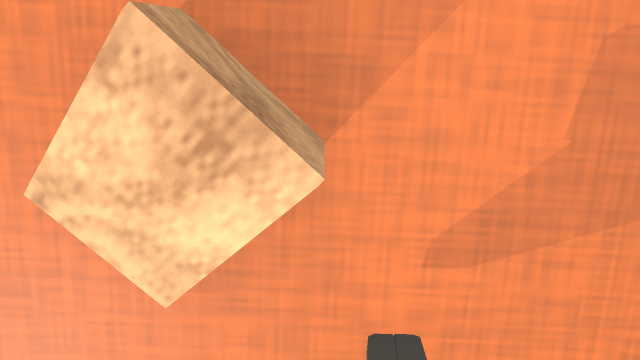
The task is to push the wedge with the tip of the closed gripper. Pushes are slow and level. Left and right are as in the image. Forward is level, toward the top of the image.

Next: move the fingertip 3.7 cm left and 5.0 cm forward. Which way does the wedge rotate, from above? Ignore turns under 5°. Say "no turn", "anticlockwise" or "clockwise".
anticlockwise
